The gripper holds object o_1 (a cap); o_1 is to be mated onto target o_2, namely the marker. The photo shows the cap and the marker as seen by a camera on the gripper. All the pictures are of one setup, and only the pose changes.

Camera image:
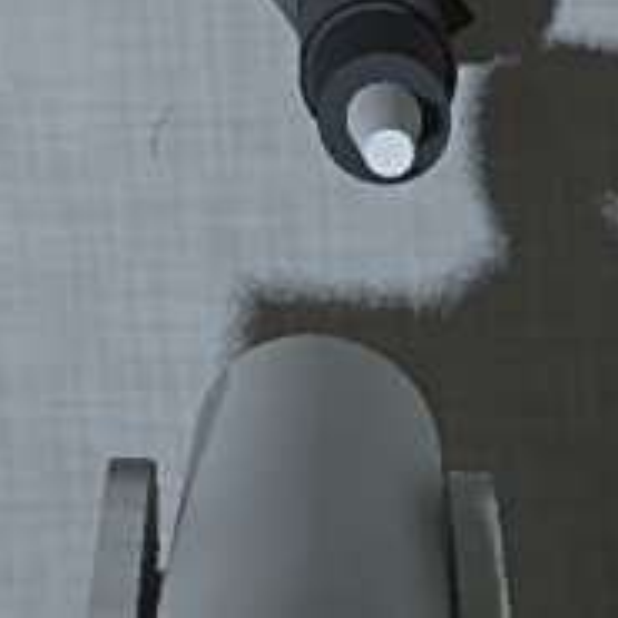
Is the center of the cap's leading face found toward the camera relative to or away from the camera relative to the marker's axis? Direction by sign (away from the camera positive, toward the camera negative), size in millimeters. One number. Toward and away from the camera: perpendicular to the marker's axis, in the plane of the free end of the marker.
11.2

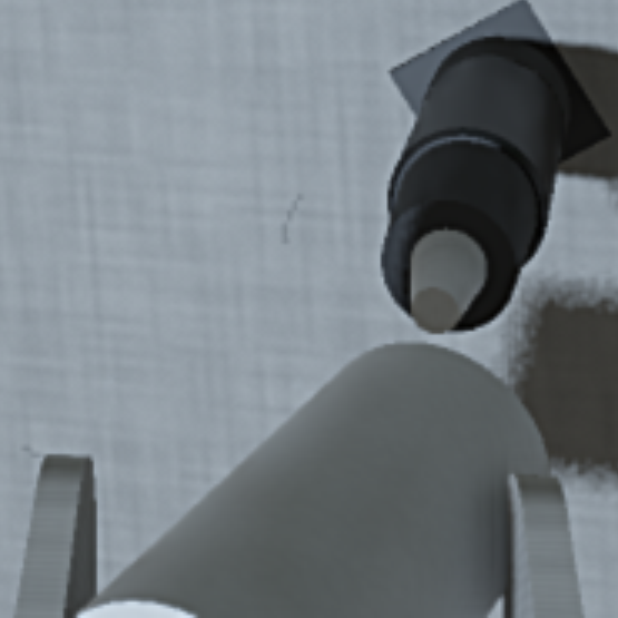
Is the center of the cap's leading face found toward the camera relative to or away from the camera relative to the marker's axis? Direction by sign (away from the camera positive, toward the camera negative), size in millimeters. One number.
-1.5

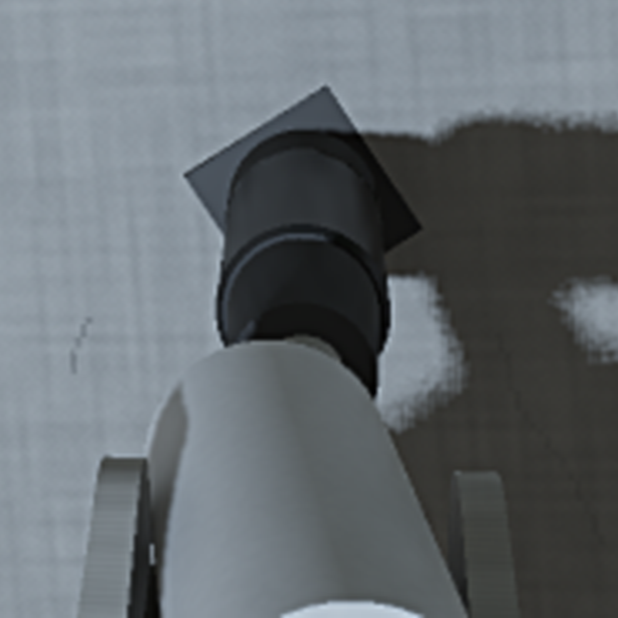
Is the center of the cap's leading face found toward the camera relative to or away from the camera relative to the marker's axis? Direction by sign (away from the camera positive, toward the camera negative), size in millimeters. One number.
-1.2

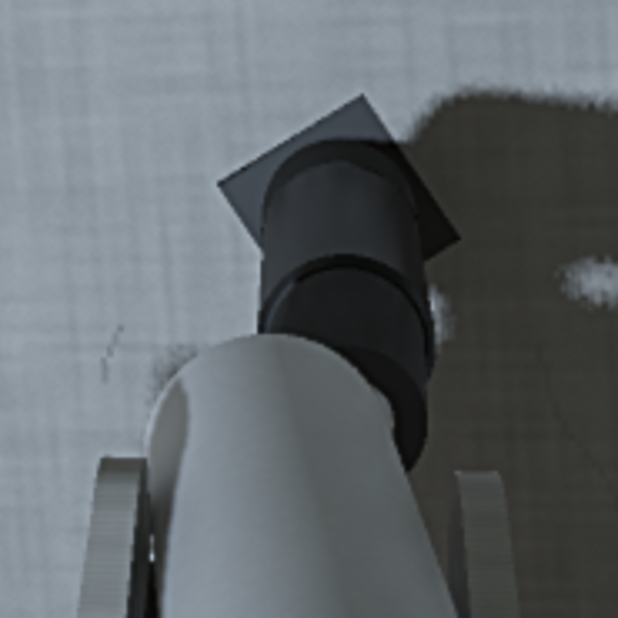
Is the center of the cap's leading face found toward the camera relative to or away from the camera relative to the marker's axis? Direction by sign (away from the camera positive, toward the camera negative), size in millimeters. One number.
-4.6
